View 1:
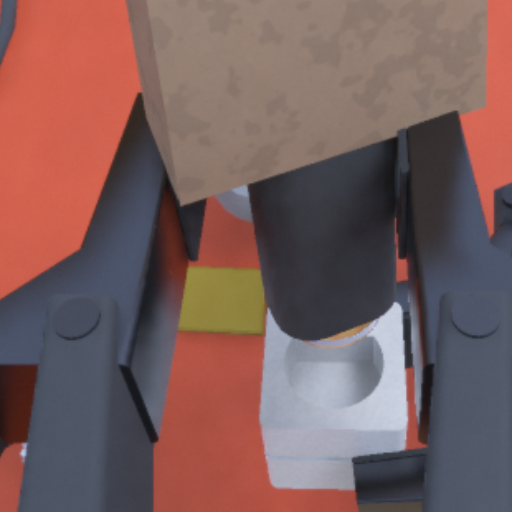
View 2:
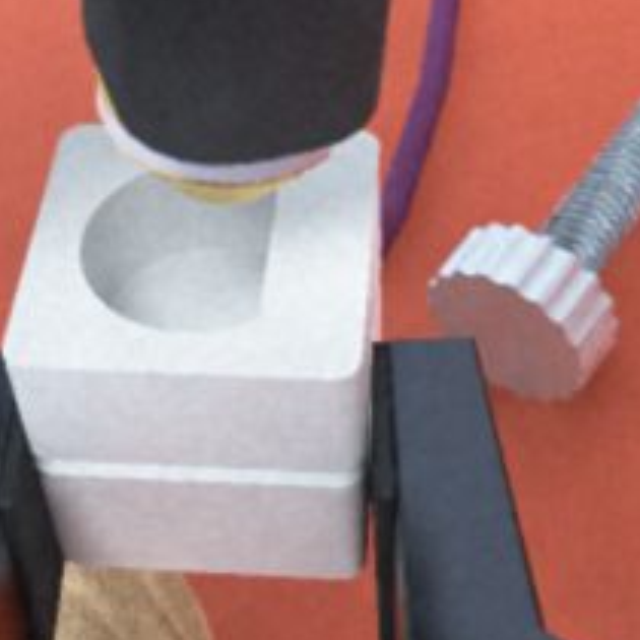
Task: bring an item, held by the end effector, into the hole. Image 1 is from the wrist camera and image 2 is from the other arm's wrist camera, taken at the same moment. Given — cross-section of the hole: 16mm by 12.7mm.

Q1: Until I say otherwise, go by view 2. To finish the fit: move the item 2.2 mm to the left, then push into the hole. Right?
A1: Not yet. Tilt the item's rear end 6.1 deg to the left, pivoting on its tip. Turn it 24.2 deg clockwise, as seen from its rear end. Then make that move, and push it straight in.
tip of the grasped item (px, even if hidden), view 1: [332, 326]
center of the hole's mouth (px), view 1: [333, 361]
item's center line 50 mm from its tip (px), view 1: [311, 67]
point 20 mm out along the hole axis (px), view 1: [331, 291]
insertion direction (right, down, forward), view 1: [0.04, 0.71, 0.70]
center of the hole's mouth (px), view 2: [199, 241]
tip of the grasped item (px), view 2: [225, 167]
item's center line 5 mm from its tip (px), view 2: [226, 104]
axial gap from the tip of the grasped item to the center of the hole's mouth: 6.7 mm
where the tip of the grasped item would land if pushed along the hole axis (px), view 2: [233, 242]
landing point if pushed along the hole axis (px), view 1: [333, 348]

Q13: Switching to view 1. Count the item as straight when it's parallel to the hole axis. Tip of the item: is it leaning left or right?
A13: Right.
